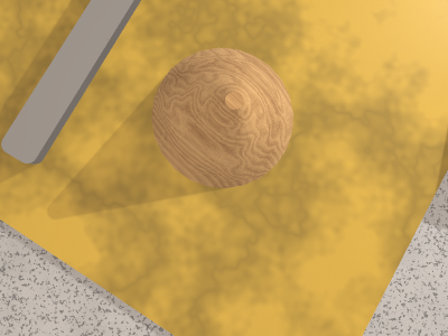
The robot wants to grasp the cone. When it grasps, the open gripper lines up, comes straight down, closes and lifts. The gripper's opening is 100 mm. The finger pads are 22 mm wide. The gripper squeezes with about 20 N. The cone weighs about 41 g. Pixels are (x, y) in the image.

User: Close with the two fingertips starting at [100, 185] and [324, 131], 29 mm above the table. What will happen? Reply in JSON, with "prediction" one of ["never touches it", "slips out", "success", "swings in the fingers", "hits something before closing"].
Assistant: {"prediction": "slips out"}
